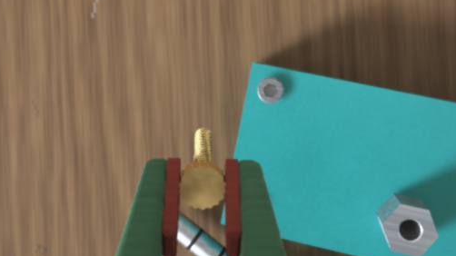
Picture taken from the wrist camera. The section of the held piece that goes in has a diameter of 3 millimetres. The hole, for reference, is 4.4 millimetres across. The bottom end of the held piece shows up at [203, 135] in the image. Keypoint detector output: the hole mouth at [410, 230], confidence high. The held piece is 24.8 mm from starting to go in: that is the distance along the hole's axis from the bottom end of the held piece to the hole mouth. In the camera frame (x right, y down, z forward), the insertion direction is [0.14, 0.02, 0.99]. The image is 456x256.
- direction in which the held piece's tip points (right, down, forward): [-0.01, -0.26, 0.97]
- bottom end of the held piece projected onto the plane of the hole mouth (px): [220, 122]
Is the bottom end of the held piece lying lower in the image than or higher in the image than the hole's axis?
higher
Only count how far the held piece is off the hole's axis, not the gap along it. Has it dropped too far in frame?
No
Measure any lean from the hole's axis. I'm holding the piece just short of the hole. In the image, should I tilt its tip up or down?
Down
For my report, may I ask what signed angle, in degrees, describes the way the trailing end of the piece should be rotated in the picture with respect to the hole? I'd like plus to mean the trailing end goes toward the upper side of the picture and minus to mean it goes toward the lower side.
+16°
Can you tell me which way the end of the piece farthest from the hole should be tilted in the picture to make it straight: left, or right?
Left
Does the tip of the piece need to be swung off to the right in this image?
Yes.
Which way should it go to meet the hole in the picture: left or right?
Right
